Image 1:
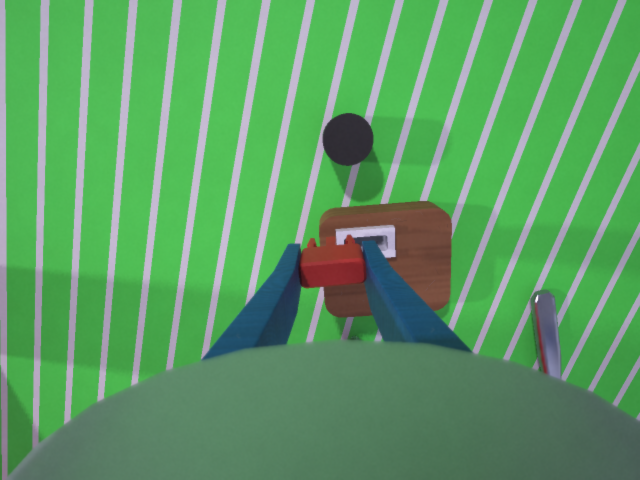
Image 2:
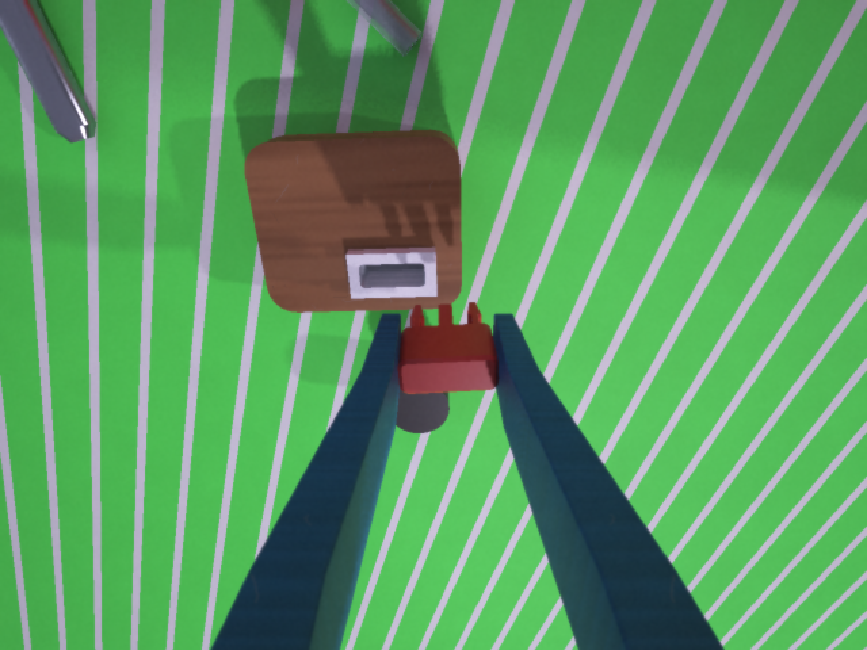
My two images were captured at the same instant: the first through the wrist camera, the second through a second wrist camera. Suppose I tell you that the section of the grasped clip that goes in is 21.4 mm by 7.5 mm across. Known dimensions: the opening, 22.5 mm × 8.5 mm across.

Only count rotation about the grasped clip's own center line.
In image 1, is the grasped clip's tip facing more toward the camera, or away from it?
Away
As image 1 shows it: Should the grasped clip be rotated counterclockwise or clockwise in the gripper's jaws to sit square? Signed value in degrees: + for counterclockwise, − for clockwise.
-3
